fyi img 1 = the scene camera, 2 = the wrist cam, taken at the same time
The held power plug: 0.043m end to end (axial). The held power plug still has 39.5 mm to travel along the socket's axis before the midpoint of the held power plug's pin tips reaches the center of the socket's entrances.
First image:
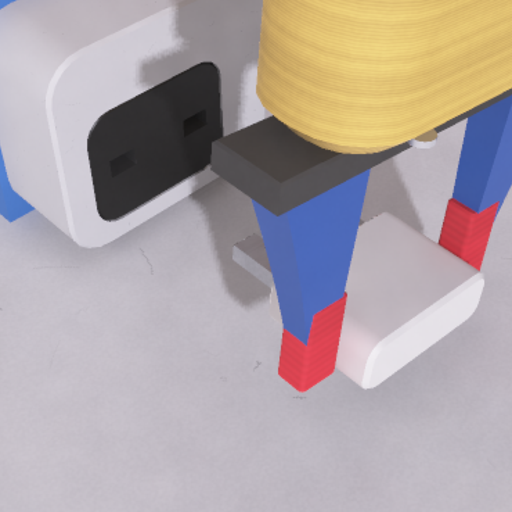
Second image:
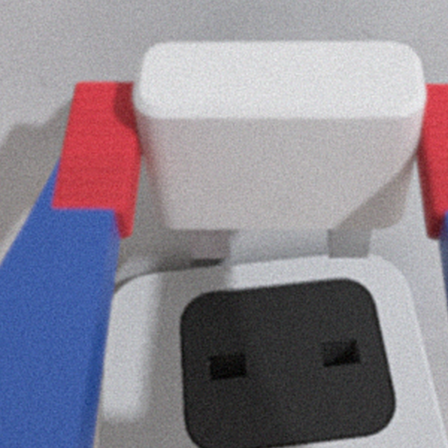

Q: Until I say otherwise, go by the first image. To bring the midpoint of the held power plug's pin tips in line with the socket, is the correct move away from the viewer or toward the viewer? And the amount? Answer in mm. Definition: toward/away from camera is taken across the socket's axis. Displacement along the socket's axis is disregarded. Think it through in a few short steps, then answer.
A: The first image: tip at (278,225), socket at (159,142)
The second image: tip at (279,249), socket at (284,359)
Let g be the gap along the axis, d the offset away from the first image's camera, and s the offset downward in the first image
s ≈ -0.2 mm
In the first image it looks 31.3 mm out along the axis: 0.77 g + 0.64 d = 31.3
In the second image it looks -1.2 mm across the axis (right is positive): -0.71 d + 0.7 s = -1.2
Solving: g = 39.4 mm, d = 1.5 mm
Answer: Toward, 1.5 mm
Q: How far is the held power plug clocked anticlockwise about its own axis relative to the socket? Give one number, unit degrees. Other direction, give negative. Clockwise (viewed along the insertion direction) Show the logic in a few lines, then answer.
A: Across its tip, its midline runs from (231,251) to (322,201)
Matched to the socket, that would run from (231,256) to (323,195)
So it's rolled about 7° clockwise
Answer: -7
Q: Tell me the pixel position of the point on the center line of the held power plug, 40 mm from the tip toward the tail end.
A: (418,324)
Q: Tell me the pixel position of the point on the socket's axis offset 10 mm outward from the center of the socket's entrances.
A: (187,161)
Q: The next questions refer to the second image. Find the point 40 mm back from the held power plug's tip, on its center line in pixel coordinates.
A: (278,87)
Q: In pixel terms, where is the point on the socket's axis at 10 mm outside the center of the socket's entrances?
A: (284,336)
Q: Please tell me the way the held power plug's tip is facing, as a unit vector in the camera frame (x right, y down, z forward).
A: [0.01, 0.71, 0.70]
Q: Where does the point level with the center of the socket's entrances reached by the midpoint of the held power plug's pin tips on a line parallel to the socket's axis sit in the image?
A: (278,355)
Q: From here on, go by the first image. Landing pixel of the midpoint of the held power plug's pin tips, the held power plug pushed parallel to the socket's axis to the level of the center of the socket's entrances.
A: (163,143)
